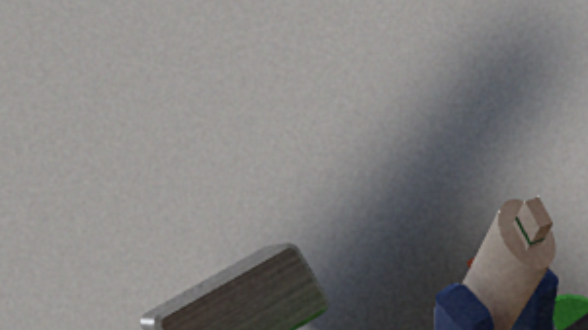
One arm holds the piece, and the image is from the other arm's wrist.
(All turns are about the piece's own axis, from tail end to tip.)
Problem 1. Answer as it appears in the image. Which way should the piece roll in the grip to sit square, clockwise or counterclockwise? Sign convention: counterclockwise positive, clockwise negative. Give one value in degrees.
11
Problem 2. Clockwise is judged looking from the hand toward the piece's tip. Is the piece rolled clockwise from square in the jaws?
no
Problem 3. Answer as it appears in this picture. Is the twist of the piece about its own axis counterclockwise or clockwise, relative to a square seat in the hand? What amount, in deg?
11° clockwise
